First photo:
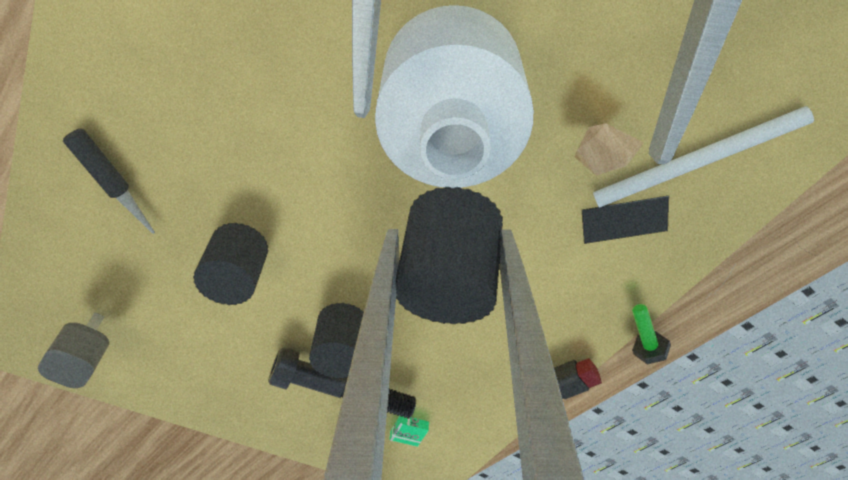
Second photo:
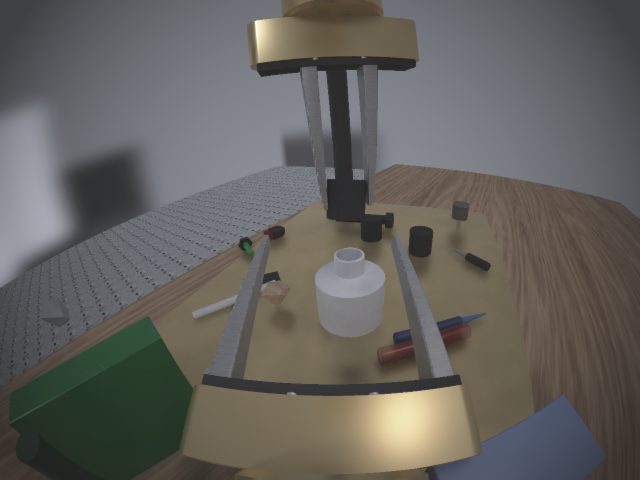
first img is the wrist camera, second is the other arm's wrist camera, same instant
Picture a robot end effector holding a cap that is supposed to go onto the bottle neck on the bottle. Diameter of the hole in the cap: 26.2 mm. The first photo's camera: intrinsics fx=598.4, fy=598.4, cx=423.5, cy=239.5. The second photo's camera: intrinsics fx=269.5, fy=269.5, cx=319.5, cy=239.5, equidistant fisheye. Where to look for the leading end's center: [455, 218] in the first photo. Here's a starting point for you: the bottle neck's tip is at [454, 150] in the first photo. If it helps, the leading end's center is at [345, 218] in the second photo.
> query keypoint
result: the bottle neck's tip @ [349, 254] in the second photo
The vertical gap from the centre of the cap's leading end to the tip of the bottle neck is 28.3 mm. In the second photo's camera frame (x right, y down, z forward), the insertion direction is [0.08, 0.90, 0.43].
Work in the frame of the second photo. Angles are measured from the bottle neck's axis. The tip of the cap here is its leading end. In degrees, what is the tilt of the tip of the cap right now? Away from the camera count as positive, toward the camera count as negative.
-14°
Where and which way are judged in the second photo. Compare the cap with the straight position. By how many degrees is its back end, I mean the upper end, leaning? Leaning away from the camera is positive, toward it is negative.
+14°
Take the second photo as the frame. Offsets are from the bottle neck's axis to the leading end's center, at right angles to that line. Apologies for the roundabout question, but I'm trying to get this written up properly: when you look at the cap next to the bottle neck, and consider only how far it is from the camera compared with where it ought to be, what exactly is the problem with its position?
It's too far from the camera
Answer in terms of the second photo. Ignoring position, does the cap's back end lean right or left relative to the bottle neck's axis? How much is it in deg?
5 degrees right
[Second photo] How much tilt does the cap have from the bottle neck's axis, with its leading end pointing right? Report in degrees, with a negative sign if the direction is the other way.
-5
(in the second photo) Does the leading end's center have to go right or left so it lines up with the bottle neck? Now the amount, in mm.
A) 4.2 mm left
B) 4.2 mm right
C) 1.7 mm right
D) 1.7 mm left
C
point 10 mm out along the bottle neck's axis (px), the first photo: [455, 165]
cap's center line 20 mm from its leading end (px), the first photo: [448, 267]
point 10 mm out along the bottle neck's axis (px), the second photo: [348, 243]
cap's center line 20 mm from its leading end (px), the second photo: [346, 193]
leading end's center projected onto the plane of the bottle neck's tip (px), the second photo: [346, 249]
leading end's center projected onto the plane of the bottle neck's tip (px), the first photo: [454, 173]
